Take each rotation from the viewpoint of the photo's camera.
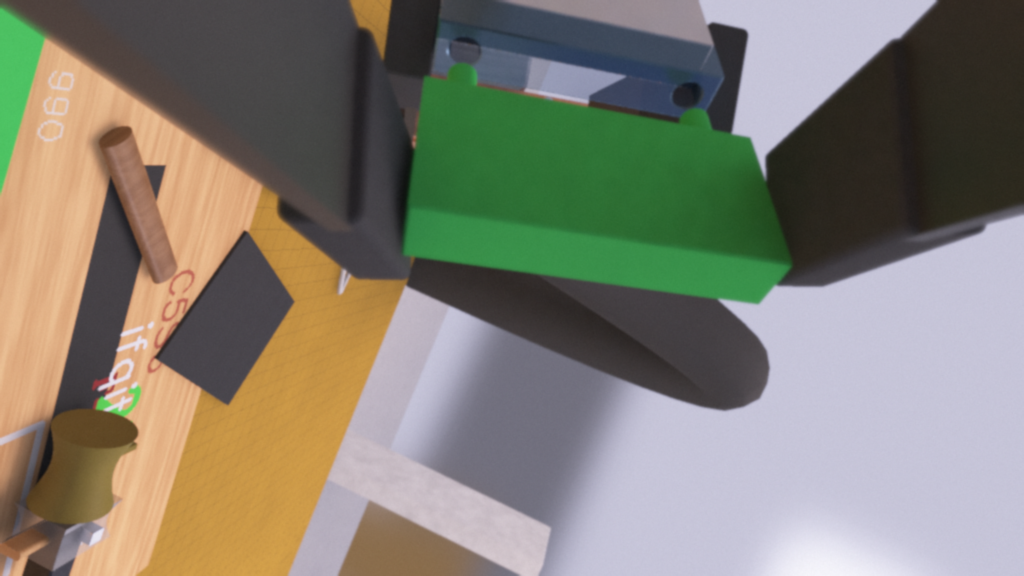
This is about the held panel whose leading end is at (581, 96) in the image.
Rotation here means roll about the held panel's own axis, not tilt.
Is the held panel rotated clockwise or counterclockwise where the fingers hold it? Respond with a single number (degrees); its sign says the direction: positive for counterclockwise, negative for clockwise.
-12
